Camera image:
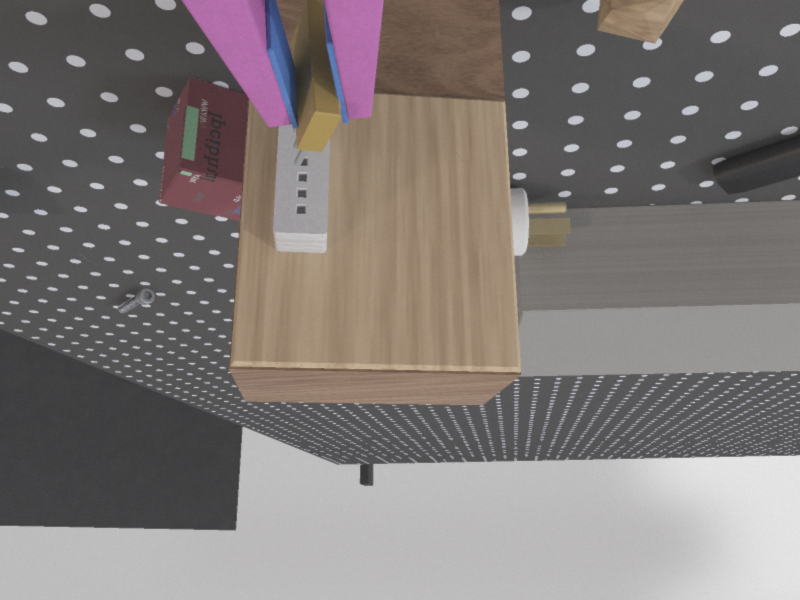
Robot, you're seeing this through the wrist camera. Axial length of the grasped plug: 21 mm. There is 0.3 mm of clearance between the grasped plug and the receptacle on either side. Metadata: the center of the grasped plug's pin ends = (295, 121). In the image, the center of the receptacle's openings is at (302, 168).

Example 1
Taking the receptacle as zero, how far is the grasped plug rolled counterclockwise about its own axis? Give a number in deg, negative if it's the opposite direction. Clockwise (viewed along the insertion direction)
5

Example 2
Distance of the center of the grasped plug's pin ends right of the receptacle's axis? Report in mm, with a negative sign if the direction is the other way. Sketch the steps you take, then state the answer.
Leading end at (295, 121), receptacle at (302, 168)
Gap along the axis ≈ 9.3 mm
Pushed straight in, it lands at (296, 147)
Its miss has a component of 5.7 px left
Scale that way ≈ 5.05 px/mm
Offset = 5.7 / 5.05 = 1.1 mm
Final answer: -1.1

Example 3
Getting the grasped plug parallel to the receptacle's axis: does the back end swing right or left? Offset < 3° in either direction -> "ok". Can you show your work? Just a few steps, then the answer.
Leading end at (295, 121)
20 mm back along its center line: (323, 57)
If it were straight, that would be at (292, 54)
The difference has a component of 30.9 px right
At about 6.19 px/mm, that's 30.9 / 6.19 = 5.0 mm
Its back end leans asin(5.0 / 20) = 14° that way, so its leading end points left
Final answer: Left

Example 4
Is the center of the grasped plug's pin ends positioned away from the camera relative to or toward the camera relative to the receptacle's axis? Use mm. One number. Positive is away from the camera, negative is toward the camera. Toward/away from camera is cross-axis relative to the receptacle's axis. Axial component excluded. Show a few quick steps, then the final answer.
Leading end at (295, 121), receptacle at (302, 168)
Gap along the axis ≈ 9.3 mm
Pushed straight in, it lands at (296, 147)
Its miss has a component of 21.7 px away from the camera
Scale that way ≈ 4.45 px/mm
Offset = 21.7 / 4.45 = 4.9 mm
Final answer: 4.9
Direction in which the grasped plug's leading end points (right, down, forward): [-0.36, 0.31, 0.88]
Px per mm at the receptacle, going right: 5.1
